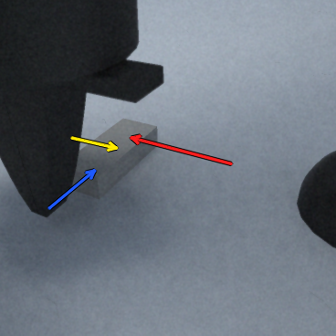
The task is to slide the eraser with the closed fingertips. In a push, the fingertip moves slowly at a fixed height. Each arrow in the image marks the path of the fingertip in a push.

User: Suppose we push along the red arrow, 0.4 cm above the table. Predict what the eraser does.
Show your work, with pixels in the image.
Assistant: The push goes from (231, 163) to (131, 137).
In the image, it goes mostly left.
The center of mass is at (112, 154).
The push's line passes above the center of mass.
Pushing left, above the center of mass, turns it counterclockwise.
Answer: It slides, and turns counterclockwise by about 30° (seen from above).
